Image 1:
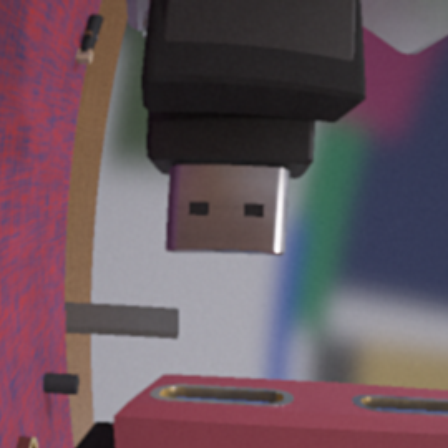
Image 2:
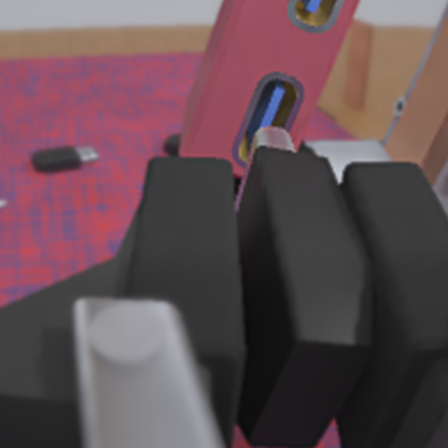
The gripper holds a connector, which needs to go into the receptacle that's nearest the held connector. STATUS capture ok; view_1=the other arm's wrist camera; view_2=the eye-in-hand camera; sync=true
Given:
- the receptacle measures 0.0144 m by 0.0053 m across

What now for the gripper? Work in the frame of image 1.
Turn the connector 6 degrees clockwise, as seen from its back end. Shift the connector 2.3 mm toward the viewer. Then slide it straight in.
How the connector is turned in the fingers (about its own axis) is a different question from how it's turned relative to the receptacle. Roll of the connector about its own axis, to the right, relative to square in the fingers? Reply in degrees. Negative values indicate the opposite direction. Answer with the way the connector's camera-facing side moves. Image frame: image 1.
-10
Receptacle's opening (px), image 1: (221, 394)
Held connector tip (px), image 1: (224, 252)
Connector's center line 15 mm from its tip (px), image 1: (232, 129)
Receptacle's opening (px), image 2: (267, 123)
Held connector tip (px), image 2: (261, 174)
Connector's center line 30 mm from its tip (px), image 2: (297, 353)
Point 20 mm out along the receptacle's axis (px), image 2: (282, 192)
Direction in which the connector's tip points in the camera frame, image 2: [-0.01, -0.40, 0.92]
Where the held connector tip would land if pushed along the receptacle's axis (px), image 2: (252, 121)
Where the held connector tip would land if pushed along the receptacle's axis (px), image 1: (220, 389)
